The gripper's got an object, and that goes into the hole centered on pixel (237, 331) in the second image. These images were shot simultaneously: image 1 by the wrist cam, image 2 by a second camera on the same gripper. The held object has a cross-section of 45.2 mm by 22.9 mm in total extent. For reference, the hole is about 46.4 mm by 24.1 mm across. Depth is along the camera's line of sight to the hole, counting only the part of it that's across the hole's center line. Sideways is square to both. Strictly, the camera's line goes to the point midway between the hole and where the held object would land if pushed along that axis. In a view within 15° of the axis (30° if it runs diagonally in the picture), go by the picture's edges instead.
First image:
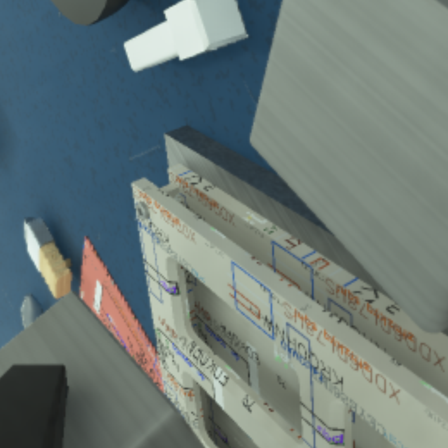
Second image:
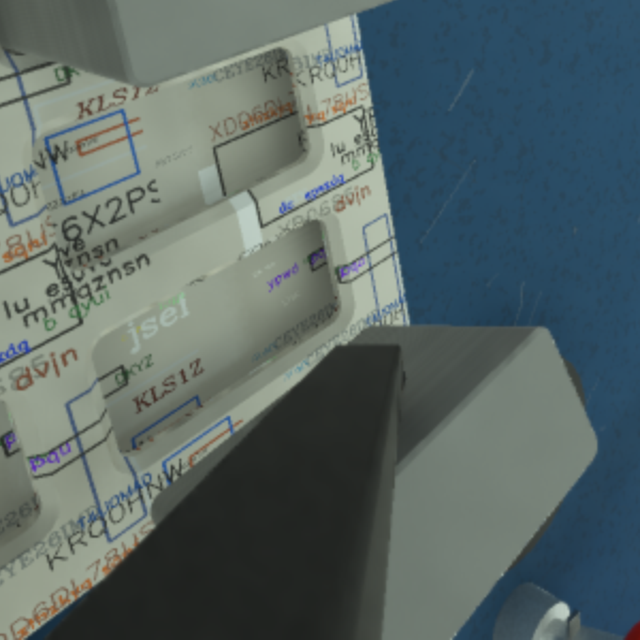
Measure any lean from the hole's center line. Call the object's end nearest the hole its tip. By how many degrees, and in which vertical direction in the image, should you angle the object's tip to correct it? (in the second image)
10° up
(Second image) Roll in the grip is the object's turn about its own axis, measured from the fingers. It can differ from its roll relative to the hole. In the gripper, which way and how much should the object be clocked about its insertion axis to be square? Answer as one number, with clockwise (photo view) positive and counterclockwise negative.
3°
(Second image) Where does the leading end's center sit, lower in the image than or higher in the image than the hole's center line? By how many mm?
11.9 mm lower
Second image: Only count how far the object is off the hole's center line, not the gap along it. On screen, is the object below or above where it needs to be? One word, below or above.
below
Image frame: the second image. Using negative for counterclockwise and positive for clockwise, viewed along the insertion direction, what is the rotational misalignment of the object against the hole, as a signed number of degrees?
-3°
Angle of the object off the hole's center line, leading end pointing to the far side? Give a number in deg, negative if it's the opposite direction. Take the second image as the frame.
16
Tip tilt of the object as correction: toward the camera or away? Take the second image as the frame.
As correction, the tip should be tilted 16° toward the camera.
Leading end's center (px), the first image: [142, 373]
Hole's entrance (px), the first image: [228, 349]
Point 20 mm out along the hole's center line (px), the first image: [151, 394]
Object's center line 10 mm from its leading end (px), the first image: [102, 411]
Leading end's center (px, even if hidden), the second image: [301, 460]
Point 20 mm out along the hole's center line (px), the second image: [304, 367]
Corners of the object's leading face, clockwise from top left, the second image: [148, 504], [374, 324], [421, 425], [212, 627]
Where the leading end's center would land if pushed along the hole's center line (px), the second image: [221, 408]
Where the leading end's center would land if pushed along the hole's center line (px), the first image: [239, 319]
